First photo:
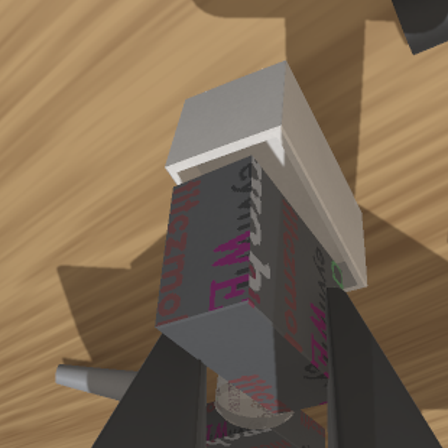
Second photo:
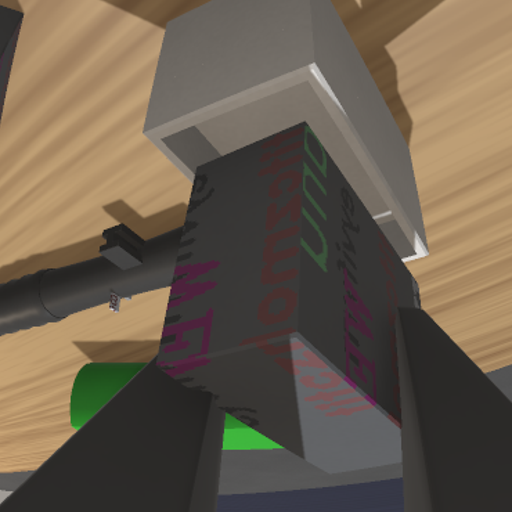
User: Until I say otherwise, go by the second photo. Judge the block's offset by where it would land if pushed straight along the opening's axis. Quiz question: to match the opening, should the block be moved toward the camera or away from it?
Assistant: Toward it

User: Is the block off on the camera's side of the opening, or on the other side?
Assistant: the other side

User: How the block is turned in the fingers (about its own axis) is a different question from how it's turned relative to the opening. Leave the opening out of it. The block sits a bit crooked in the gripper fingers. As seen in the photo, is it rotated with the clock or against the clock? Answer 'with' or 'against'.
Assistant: against

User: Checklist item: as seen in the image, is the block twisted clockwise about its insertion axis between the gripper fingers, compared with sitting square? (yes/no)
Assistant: No

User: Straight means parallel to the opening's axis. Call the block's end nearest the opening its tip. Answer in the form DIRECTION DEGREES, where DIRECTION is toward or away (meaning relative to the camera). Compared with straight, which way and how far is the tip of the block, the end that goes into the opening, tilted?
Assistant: away 7

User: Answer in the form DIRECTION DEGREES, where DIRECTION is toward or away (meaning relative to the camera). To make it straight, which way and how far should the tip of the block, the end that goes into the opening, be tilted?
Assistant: toward 7

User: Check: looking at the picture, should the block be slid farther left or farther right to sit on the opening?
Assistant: Farther left

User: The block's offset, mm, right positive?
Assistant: 1.6 mm

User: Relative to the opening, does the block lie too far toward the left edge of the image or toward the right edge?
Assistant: It lies too far toward the right edge.

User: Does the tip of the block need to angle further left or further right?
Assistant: Further left

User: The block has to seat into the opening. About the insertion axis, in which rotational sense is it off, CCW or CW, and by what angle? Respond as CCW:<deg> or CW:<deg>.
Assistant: CCW:3
